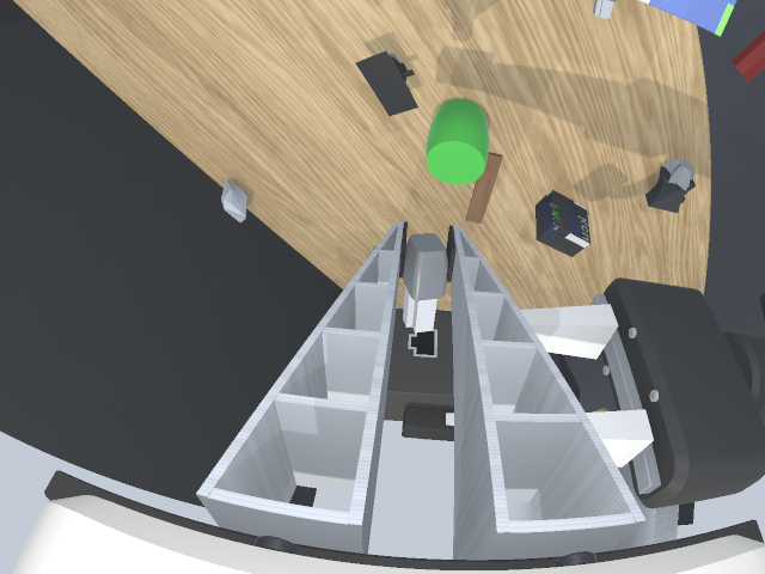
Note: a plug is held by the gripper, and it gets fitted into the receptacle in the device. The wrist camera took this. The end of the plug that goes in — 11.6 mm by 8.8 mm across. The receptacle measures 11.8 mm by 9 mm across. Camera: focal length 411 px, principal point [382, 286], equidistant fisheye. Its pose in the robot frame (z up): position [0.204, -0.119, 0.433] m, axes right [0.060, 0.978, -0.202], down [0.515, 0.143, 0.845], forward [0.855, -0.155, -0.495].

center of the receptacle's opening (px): [425, 342]
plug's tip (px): [419, 321]

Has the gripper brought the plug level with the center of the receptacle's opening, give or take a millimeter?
no
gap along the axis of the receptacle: 1.26 cm
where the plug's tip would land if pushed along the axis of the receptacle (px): [417, 343]

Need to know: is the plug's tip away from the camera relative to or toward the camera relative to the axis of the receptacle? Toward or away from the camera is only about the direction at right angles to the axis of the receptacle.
toward

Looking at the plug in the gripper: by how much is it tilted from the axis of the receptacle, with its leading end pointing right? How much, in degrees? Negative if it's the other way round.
-1

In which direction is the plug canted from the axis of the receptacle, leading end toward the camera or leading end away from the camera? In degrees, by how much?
toward, 9°

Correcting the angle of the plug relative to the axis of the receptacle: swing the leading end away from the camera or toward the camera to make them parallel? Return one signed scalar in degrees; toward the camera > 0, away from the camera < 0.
-9

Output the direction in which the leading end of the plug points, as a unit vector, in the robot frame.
[0.91, 0.00, 0.42]

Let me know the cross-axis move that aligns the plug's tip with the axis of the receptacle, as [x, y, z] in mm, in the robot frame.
[0.3, 3.1, -1.2]

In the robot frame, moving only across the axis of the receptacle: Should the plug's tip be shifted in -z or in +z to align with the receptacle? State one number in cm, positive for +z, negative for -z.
-0.12

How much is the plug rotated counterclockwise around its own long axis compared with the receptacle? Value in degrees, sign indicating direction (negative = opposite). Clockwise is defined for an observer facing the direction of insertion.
18

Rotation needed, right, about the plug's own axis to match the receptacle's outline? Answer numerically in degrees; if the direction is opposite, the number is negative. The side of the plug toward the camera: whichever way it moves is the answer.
-18
